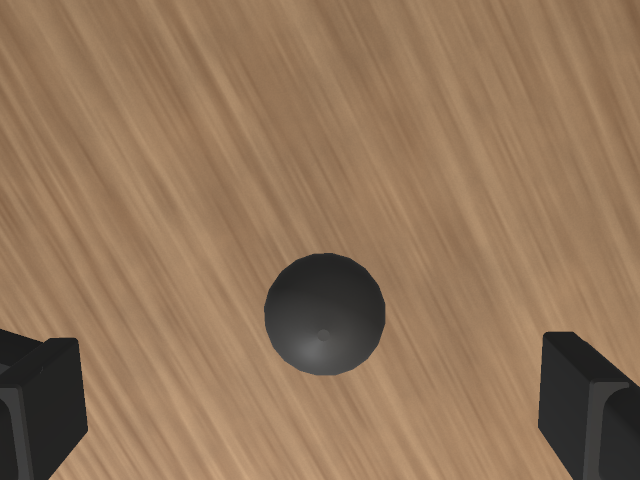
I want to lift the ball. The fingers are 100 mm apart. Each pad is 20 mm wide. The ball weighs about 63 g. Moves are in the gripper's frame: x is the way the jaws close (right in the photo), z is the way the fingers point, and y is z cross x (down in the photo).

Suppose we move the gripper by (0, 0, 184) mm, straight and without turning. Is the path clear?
No

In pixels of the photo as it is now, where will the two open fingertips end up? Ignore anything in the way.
(232, 233) and (418, 230)

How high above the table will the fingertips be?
-8 mm

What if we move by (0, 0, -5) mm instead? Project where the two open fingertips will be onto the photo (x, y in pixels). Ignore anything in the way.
(73, 396) and (548, 392)

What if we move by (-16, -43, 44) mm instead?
(79, 174) and (433, 167)

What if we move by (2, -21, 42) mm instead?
(146, 253) and (497, 247)

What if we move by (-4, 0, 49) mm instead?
(139, 314) and (468, 310)

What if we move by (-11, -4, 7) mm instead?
(50, 357) and (481, 352)
